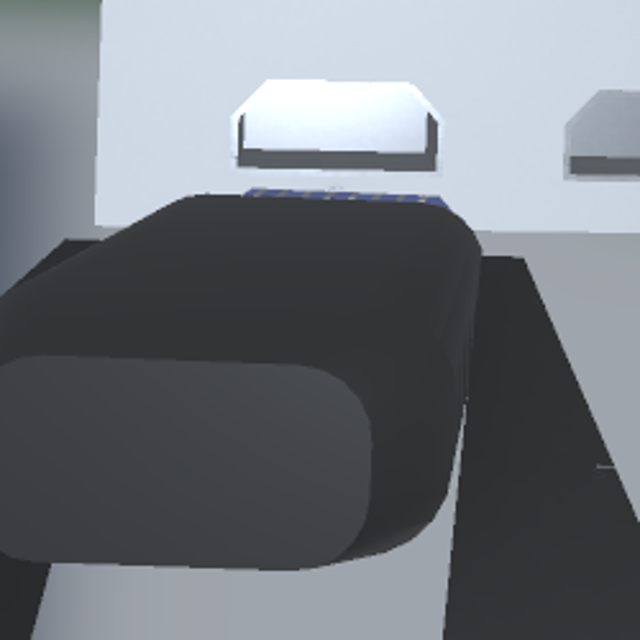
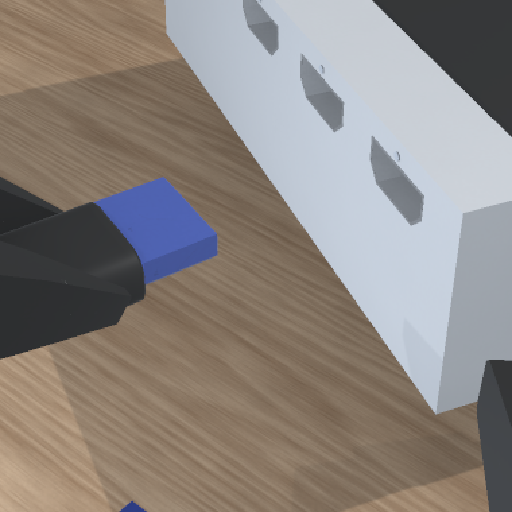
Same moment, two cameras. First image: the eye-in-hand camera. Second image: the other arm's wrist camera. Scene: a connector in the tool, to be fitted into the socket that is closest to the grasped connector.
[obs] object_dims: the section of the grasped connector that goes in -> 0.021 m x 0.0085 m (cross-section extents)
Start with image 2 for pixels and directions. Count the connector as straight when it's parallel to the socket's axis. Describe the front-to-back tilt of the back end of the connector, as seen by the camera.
Leaning toward the camera
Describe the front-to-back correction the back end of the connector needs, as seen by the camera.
Leaning away from the camera
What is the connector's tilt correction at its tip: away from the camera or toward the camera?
The tip needs 6° toward the camera.
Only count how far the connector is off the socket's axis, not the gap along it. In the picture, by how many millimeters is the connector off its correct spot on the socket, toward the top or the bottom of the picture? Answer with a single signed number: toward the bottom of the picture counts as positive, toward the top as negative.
-2.7 mm
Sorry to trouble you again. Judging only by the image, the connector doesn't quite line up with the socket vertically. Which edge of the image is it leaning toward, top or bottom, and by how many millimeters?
Top, 2.7 mm
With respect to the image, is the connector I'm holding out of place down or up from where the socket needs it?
up
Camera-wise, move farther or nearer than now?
Farther
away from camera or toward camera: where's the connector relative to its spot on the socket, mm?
toward camera, 2.8 mm
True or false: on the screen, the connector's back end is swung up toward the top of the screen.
False
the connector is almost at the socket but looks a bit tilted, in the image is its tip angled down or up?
its tip is angled up.
